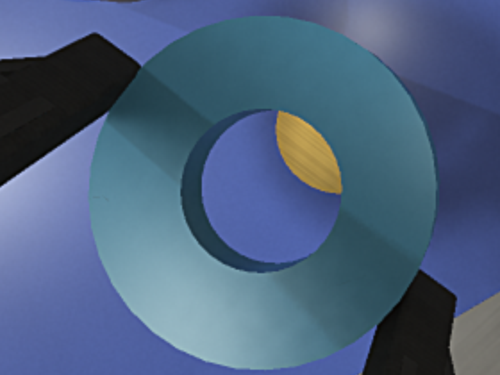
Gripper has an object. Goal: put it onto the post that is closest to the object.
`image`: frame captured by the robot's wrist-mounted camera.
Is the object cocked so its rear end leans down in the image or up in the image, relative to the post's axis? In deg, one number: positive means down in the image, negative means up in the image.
-7

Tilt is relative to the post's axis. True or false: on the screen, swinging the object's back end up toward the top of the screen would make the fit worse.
True

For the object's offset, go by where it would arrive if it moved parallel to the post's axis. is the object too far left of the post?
yes

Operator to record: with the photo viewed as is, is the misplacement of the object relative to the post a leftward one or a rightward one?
Leftward

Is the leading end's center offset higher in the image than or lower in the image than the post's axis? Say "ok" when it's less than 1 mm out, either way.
Lower

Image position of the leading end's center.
[276, 186]

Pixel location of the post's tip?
[342, 129]

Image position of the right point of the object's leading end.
[439, 184]

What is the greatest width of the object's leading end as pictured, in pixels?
330 px

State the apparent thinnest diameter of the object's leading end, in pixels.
321 px

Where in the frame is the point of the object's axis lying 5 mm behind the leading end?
[266, 188]

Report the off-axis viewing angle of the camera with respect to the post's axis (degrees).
8°

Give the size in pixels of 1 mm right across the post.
6.0

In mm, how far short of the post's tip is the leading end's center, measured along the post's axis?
Unclear when looking along the axis: roughly 1 to 16 mm. A look from the side would help.

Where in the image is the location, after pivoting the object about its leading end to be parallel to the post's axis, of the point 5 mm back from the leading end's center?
[272, 193]

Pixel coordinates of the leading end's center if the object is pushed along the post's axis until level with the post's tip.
[285, 169]

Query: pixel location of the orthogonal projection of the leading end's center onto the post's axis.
[339, 141]

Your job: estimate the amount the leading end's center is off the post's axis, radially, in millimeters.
11.6 mm
